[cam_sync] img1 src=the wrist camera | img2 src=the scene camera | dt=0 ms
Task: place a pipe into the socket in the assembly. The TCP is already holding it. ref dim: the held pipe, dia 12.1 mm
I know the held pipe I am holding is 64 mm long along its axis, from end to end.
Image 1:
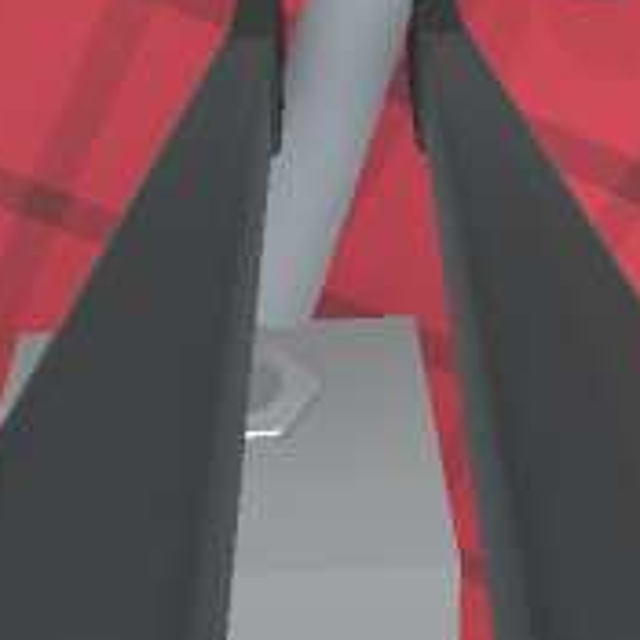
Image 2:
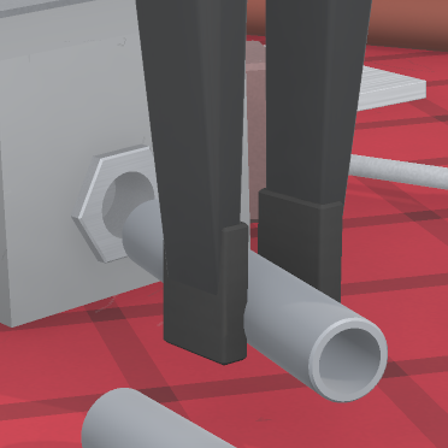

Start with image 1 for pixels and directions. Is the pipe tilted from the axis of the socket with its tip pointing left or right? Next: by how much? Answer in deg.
left, 17°
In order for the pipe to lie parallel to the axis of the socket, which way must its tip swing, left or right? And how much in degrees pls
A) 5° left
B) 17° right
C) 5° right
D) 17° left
B
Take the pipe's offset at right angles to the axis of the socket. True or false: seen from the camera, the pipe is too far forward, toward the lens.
False
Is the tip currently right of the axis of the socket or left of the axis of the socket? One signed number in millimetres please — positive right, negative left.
+5
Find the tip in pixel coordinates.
(268, 298)
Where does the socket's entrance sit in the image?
(236, 385)
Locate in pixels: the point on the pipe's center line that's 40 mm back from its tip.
(355, 13)
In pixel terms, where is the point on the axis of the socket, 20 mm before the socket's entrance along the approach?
(225, 257)
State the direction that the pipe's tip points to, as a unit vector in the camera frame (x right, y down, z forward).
[-0.26, 0.85, 0.46]
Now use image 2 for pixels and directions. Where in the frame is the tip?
(154, 233)
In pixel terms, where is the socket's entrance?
(128, 205)
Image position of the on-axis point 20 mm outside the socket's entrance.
(205, 229)
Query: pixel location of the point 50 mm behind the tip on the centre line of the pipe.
(297, 327)
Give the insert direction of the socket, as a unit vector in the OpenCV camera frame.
[-0.56, -0.15, 0.81]
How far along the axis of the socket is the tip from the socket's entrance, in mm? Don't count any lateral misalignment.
13 mm
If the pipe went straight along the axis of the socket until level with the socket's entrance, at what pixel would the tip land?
(107, 218)
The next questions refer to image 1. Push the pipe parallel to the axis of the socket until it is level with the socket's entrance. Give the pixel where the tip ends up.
(273, 377)
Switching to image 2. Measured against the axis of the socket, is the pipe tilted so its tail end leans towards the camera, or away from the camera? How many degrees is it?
towards, 16°
